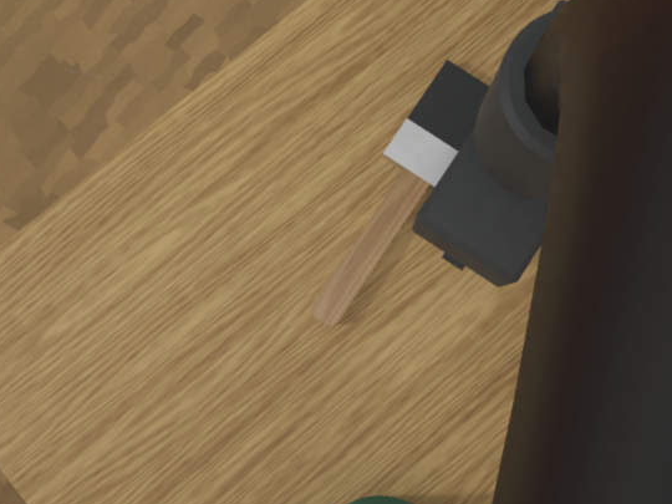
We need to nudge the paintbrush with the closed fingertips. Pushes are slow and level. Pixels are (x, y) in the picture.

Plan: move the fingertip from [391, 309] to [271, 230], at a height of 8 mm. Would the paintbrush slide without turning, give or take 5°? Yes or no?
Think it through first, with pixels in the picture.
In the picture, it goes mostly left.
The center of mass is at [418, 175].
The push's line passes below the center of mass.
Pushing left, below the center of mass, turns it clockwise.
Answer: No
